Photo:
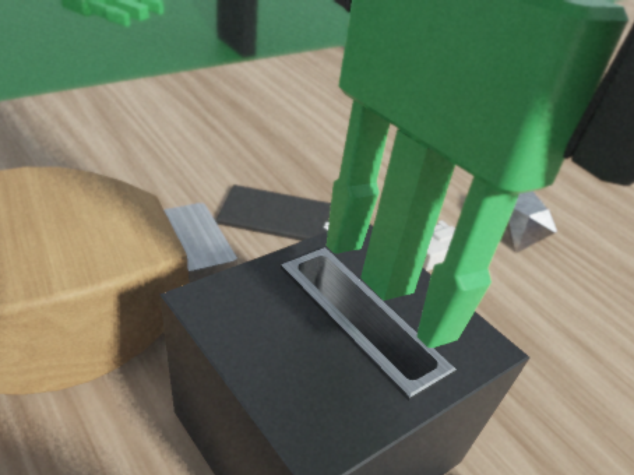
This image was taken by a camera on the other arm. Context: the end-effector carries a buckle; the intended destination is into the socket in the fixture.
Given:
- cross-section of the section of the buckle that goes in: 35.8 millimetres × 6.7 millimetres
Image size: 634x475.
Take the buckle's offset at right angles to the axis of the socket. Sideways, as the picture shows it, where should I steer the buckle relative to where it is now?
Further left
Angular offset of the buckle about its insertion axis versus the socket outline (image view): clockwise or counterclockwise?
clockwise
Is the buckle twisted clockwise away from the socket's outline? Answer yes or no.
Yes
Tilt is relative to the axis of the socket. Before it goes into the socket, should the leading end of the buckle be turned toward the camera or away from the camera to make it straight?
away
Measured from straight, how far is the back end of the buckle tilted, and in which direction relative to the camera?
7°, away from the camera
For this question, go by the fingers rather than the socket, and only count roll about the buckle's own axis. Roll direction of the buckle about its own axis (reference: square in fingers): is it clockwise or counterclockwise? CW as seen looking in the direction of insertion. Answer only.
Clockwise
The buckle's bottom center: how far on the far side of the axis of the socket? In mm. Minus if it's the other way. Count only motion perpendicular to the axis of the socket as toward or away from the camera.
-6
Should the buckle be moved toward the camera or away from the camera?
away from the camera
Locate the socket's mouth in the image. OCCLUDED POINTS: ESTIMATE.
x=363, y=312
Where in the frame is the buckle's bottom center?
x=386, y=287
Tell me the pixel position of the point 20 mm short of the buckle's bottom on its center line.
x=415, y=183
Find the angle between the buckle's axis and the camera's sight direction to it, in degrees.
56
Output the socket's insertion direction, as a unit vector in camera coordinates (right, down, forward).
[-0.09, 0.66, 0.74]
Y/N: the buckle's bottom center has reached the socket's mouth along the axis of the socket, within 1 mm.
No
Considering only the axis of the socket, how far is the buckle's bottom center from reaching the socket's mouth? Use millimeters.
13 mm
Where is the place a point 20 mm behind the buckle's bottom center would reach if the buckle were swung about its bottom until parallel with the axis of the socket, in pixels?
x=415, y=191
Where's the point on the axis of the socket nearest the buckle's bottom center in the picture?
x=376, y=264
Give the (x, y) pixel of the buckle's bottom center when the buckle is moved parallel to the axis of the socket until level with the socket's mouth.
x=371, y=334
